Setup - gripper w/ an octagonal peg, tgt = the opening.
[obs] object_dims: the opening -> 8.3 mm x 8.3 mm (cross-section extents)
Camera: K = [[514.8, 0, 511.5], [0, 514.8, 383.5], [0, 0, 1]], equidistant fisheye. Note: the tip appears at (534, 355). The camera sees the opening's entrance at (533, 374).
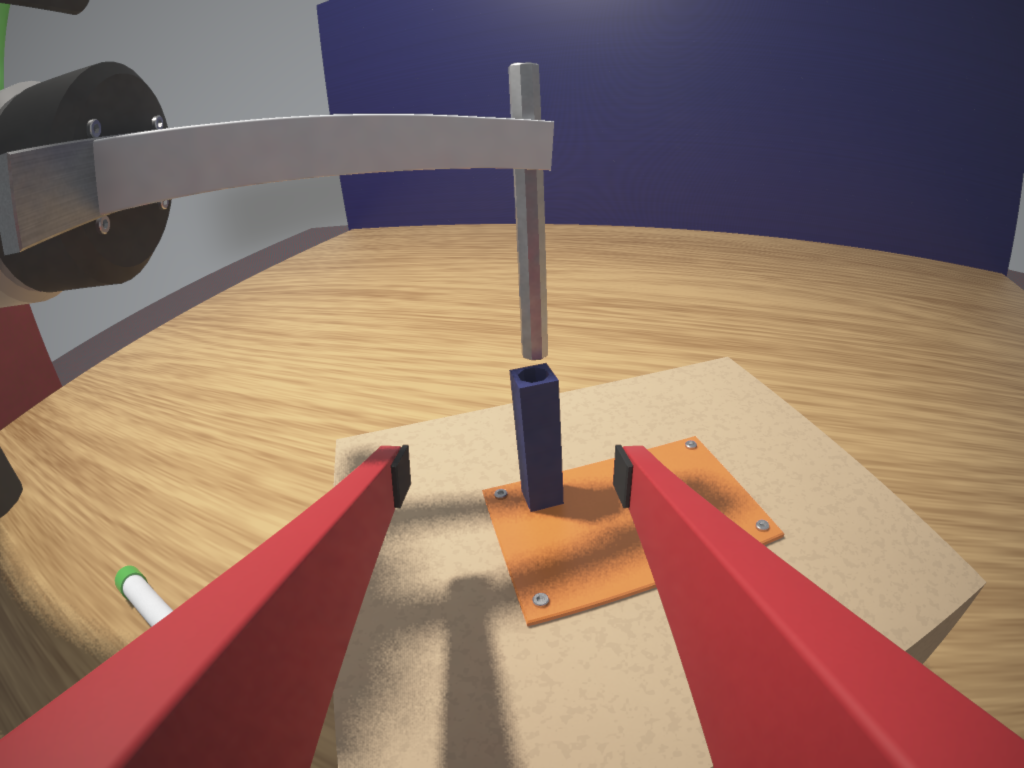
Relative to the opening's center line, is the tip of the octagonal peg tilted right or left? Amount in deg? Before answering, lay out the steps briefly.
Tip at (534, 355)
50 mm back along its center line: (528, 178)
If it were straight, that would be at (521, 179)
The difference has a component of 7.7 px right
At about 3.94 px/mm, that's 7.7 / 3.94 = 2.0 mm
Its top leans asin(2.0 / 50) = 2° that way, so its tip points left
Answer: Left, 2°
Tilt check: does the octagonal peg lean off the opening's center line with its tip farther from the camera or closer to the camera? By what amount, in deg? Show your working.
If it were straight, the octagonal peg would be seen about 63° from end-on
It's seen about 66° from end-on
Its top leans 66 - 63 = 3° farther from the camera, so its tip points closer to the camera
Answer: Closer, 3°
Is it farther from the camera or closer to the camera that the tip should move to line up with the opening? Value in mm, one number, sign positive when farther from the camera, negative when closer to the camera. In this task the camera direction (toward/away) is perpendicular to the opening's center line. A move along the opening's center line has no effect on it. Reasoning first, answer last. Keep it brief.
Tip at (534, 355), opening at (533, 374)
Gap along the axis ≈ 2.8 mm
Pushed straight in, it lands at (535, 364)
Its miss has a component of 10.3 px farther from the camera
Scale that way ≈ 1.67 px/mm
Offset = 10.3 / 1.67 = 6.2 mm
Answer: -6.2
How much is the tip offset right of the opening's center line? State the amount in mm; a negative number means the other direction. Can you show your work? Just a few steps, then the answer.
Tip at (534, 355), opening at (533, 374)
Gap along the axis ≈ 2.8 mm
Pushed straight in, it lands at (535, 364)
Its miss has a component of 2.9 px right
Scale that way ≈ 3.52 px/mm
Offset = 2.9 / 3.52 = 0.8 mm
Answer: 0.8
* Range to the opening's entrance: 14.4 cm
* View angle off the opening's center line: 61°
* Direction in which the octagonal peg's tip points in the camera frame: [0.05, 0.89, 0.46]
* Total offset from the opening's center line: 6.2 mm
